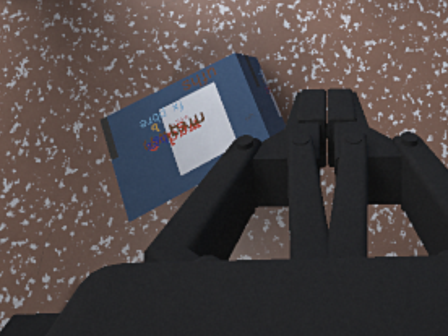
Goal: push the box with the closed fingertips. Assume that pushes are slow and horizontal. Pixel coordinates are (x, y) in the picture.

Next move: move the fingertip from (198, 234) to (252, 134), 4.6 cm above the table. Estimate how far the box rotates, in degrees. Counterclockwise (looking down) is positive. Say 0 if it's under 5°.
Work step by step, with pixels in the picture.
In the picture, it goes mostly up.
The center of mass is at (205, 123). Projected to the push's height, it's at (195, 127).
The push's line passes right of the center of mass.
Pushing up, right of the center of mass, turns it counterclockwise.
Answer: 23
